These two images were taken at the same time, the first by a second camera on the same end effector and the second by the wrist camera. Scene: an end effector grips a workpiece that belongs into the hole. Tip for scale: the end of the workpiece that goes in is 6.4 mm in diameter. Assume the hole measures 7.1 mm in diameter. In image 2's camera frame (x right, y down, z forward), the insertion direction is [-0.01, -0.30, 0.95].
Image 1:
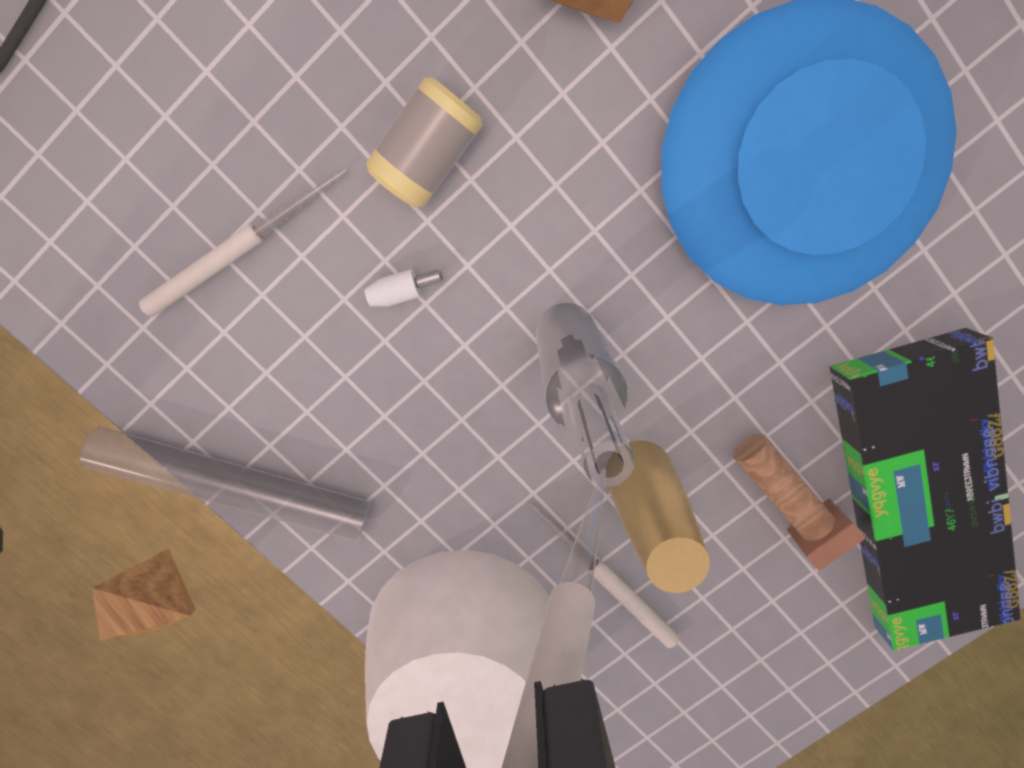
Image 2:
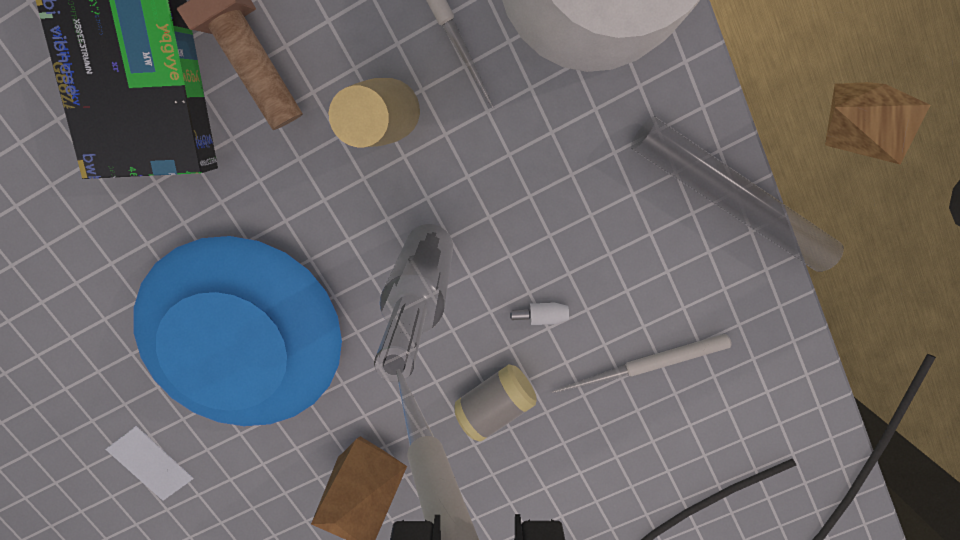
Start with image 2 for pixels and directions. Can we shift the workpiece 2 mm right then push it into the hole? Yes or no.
No. That move goes the wrong way. Swing the workpiece's back end 14° left and 8° away from the camera, pivoting on its tip. Move the workpiece 2 mm left. Then push it straight in.
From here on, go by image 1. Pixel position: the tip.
(603, 470)
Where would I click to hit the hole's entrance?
(609, 464)
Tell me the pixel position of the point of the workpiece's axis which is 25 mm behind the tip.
(588, 533)
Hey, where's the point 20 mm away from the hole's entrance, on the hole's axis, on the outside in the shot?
(622, 502)
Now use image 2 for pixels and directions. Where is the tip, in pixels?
(398, 370)
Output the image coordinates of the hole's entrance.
(393, 364)
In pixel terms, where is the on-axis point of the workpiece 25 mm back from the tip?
(411, 409)
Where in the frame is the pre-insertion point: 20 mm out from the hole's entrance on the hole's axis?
(383, 398)
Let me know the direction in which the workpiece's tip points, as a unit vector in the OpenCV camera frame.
[-0.27, -0.24, 0.93]
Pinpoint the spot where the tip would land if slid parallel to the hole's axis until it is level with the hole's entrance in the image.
(399, 365)
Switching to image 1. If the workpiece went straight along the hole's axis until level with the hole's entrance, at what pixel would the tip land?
(601, 465)
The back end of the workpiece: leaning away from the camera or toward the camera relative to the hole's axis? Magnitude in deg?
Away, 2°
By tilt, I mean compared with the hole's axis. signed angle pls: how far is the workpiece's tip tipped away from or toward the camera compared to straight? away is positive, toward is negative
-2°
